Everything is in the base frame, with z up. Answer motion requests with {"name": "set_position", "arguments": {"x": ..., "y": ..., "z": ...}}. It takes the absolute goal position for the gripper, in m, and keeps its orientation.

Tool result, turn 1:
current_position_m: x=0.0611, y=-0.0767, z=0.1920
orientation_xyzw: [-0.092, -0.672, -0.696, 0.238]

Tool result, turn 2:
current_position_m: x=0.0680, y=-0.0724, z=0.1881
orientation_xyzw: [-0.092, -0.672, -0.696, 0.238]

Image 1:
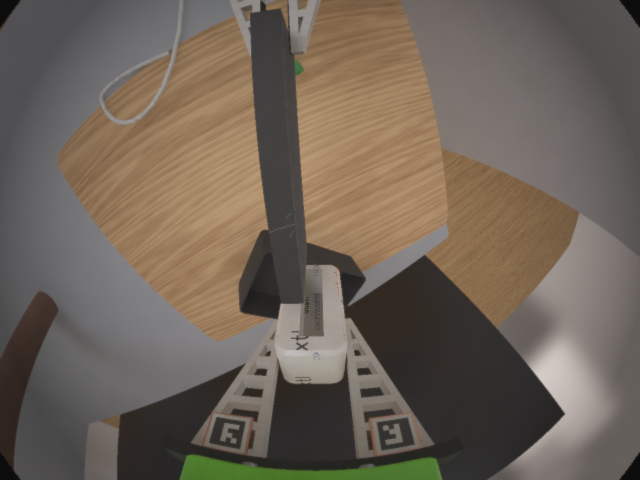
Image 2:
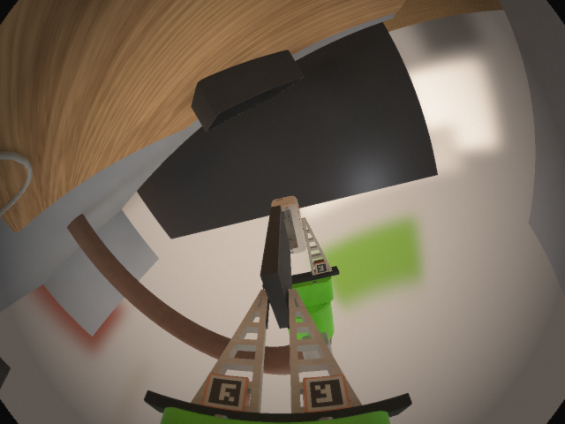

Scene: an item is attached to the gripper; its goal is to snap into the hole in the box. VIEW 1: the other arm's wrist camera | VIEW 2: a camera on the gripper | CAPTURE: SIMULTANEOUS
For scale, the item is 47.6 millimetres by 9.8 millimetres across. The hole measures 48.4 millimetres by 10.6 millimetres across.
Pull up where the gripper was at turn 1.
x=0.0611, y=-0.0767, z=0.1920
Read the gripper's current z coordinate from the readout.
0.1881
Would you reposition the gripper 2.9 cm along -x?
{"name": "set_position", "arguments": {"x": 0.0390, "y": -0.0724, "z": 0.1881}}
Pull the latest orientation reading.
[-0.092, -0.672, -0.696, 0.238]
